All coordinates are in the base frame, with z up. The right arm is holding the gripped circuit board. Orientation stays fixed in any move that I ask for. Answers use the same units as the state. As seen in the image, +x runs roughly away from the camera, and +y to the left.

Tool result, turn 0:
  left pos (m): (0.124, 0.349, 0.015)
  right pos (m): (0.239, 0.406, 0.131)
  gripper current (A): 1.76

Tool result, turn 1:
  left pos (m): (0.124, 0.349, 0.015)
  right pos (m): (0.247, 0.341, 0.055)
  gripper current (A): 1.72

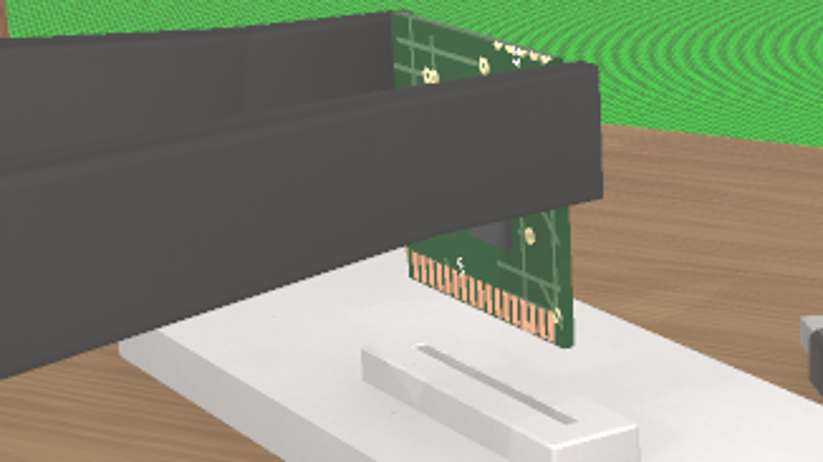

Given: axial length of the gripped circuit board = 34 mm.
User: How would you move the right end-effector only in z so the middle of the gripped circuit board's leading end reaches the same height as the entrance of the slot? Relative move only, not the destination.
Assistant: (0.000, 0.000, -0.009)

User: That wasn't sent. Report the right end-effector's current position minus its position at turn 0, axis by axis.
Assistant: (0.008, -0.065, -0.076)

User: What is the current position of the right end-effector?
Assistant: (0.247, 0.341, 0.055)

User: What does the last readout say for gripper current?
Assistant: 1.72 A
